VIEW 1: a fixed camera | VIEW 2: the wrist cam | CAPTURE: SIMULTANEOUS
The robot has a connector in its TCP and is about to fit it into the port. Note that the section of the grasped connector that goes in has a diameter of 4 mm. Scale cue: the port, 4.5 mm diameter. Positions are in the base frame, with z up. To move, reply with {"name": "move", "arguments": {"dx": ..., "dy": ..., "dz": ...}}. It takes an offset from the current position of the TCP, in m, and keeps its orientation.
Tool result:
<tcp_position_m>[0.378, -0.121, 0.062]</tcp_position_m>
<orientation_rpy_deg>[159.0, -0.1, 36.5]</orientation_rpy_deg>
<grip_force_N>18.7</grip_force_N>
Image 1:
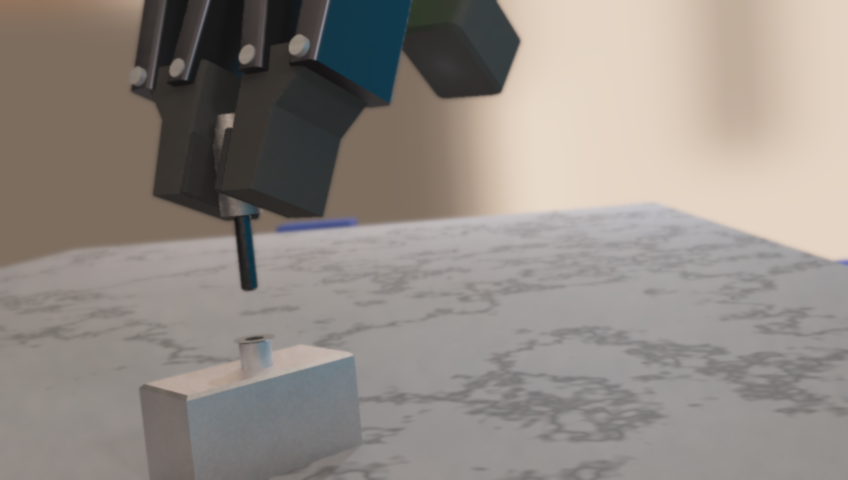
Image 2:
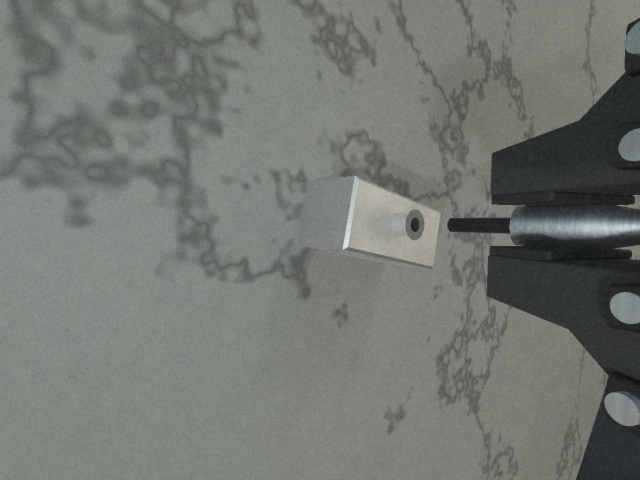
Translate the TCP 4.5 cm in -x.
{"name": "move", "arguments": {"dx": -0.045, "dy": 0.000, "dz": 0.000}}
